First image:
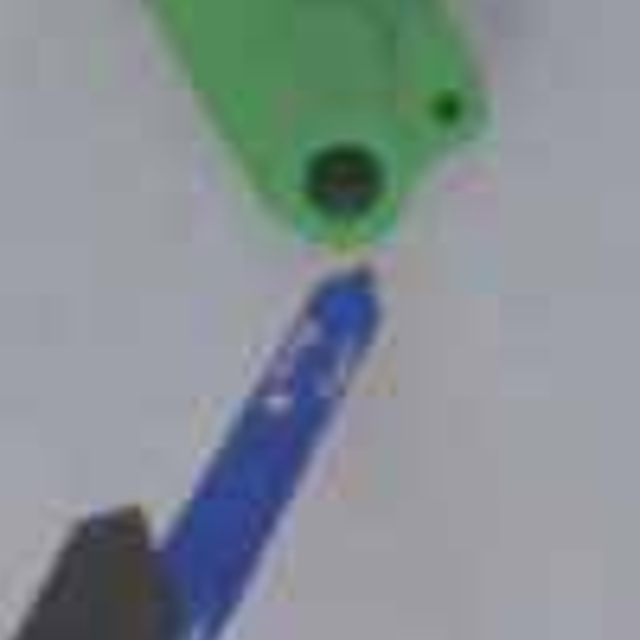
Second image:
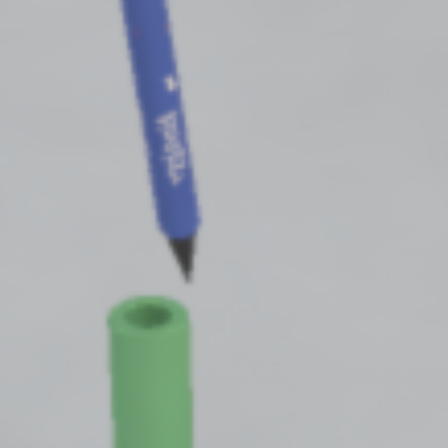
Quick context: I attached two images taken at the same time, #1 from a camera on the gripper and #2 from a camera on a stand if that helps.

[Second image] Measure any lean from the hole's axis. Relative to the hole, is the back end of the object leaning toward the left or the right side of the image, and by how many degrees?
Toward the left side, 6 degrees

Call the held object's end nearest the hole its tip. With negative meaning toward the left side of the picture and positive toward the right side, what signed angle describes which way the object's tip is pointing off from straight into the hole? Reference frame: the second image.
+6°

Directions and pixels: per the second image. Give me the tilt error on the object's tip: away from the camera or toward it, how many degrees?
Away from the camera, 13°

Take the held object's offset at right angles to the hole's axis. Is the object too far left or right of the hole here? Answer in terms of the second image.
right

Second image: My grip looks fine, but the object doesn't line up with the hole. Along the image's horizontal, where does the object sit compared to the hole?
To the right of it.

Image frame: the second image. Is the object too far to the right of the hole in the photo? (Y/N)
Y
